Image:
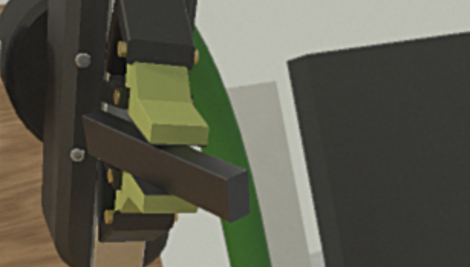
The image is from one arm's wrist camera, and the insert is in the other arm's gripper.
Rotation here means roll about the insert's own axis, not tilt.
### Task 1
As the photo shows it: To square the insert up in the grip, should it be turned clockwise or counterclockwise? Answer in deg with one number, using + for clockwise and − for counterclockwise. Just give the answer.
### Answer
12
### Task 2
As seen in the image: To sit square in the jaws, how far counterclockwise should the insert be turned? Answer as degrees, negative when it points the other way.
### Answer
-12
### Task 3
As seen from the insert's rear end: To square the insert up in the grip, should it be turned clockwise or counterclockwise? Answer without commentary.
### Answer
Counterclockwise
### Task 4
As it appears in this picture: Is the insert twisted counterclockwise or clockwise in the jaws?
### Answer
Counterclockwise
